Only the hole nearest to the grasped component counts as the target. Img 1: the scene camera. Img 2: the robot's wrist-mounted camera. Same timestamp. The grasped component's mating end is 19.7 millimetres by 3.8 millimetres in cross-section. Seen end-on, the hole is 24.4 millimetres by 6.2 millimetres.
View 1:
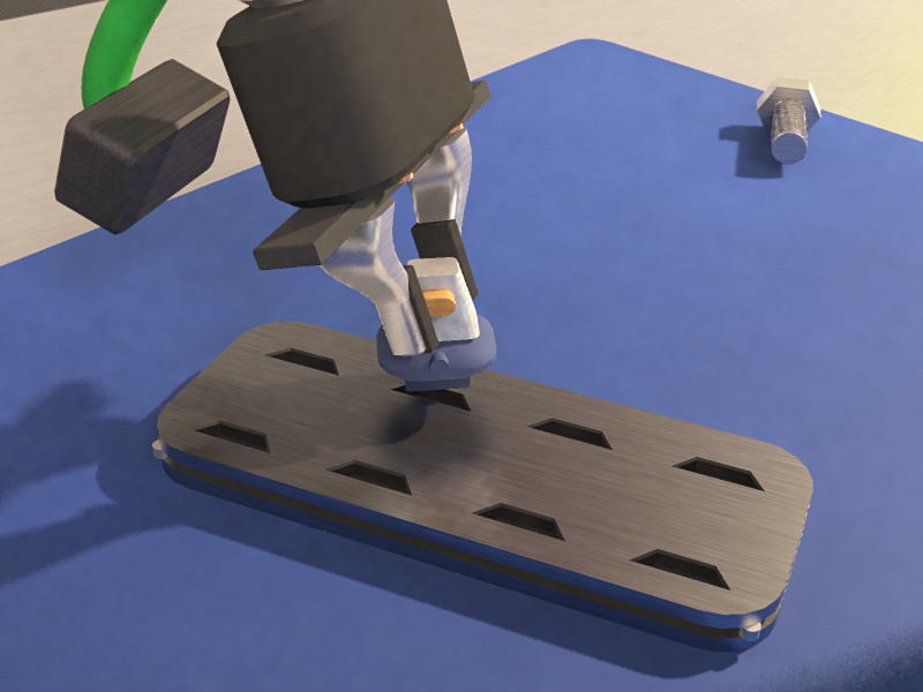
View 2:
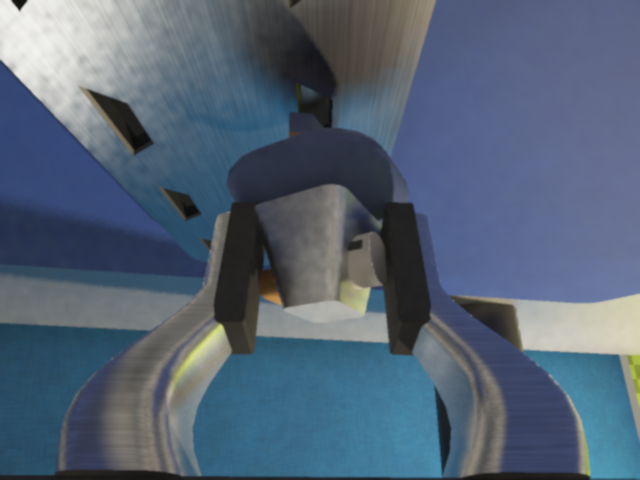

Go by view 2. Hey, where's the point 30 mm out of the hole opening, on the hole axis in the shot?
(317, 248)

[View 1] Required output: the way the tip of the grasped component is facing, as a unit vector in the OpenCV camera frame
[0.02, 0.86, 0.52]

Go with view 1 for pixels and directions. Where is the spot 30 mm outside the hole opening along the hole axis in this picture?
(437, 310)

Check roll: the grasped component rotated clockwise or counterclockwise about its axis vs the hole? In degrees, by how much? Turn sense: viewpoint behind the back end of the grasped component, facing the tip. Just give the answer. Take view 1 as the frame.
counterclockwise, 27.2°

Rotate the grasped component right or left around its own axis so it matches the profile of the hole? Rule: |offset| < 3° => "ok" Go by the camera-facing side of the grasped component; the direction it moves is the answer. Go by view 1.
left

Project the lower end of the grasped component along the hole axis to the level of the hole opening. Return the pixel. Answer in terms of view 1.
(437, 393)

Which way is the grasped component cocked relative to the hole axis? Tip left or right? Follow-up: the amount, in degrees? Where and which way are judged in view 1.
right, 3.1°

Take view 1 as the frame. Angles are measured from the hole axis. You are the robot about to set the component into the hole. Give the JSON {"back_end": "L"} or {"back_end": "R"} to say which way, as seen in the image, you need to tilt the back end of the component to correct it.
{"back_end": "R"}

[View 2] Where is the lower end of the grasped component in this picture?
(318, 133)

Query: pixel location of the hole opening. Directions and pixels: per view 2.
(315, 122)

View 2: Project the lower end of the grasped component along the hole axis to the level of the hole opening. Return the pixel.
(318, 123)

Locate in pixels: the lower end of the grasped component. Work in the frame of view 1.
(437, 386)

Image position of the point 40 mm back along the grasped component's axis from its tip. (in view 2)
(324, 307)

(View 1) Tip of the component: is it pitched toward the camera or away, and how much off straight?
Toward, 2.4°

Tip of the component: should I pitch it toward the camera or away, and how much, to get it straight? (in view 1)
Away, 2.4°

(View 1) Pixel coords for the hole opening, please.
(435, 394)

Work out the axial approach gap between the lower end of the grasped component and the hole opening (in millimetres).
3 mm

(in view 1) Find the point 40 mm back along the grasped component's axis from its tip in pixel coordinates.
(433, 270)

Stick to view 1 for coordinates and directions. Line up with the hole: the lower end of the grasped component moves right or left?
left

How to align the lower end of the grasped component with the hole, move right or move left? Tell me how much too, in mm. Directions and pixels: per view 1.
left, 1 mm

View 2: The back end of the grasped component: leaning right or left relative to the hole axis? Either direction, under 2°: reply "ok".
ok

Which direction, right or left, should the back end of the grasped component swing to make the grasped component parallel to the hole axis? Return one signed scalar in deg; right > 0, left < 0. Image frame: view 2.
-1.0
